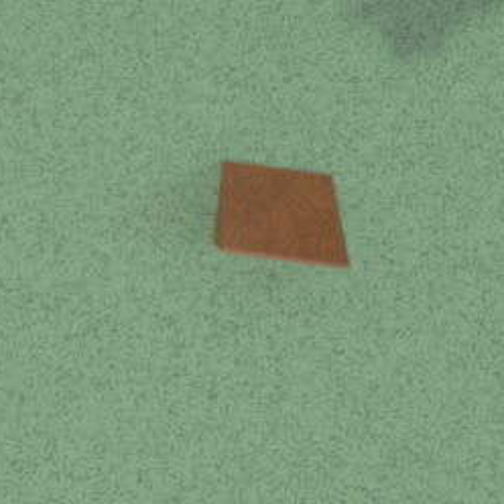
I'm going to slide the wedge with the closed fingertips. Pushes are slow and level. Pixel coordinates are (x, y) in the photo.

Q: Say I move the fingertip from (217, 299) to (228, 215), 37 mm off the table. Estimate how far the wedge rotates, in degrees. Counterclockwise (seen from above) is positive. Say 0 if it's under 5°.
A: -39
